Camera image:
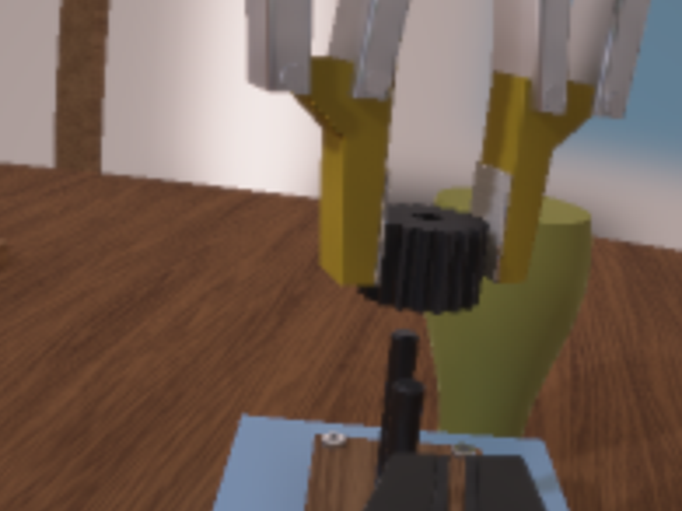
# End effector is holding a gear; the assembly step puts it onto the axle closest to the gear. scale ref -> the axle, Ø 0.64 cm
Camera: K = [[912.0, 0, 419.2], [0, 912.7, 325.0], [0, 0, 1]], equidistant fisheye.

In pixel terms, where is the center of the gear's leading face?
(418,294)
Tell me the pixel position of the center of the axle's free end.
(405,332)
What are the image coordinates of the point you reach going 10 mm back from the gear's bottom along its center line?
(423,247)
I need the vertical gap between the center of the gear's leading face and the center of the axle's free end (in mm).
12
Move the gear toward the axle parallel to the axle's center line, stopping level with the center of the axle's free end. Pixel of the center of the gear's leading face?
(411,348)
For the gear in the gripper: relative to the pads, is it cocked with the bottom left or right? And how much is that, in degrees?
0°
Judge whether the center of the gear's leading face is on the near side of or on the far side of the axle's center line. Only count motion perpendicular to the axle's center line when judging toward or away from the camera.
near side
